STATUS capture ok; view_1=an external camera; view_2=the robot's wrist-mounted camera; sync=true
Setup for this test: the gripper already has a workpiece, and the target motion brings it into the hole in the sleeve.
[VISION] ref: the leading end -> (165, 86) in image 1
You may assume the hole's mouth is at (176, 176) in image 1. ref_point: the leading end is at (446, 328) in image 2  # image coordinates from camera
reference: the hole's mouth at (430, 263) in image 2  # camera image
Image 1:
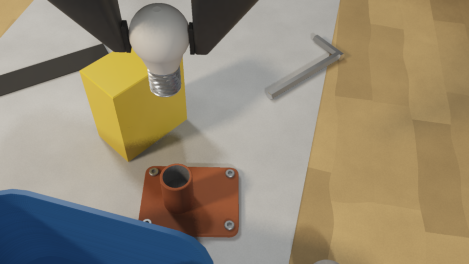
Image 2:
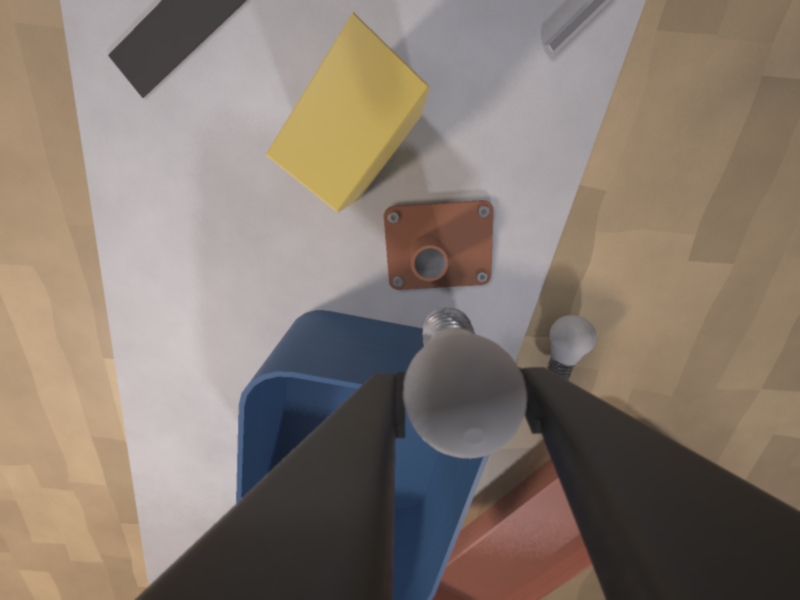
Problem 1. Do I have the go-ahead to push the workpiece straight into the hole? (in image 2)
Yes. It's lined up and straight, so push it straight in.
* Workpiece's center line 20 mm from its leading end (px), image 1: (161, 52)
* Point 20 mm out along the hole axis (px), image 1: (173, 154)
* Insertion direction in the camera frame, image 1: [-0.03, 0.63, 0.77]
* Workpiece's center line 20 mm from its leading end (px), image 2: (456, 367)
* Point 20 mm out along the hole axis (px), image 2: (433, 276)
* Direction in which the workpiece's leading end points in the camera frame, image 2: [0.02, -0.36, 0.93]
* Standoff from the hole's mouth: 70.3 mm
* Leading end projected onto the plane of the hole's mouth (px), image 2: (430, 263)
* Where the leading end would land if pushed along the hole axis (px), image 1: (176, 176)
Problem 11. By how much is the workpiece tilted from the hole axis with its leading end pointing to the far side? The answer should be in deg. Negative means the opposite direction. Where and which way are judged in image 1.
0.0
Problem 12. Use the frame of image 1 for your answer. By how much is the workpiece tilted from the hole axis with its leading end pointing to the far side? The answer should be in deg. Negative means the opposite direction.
0.0
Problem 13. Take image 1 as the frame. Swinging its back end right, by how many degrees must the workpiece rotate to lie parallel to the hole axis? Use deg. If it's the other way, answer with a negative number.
0.0
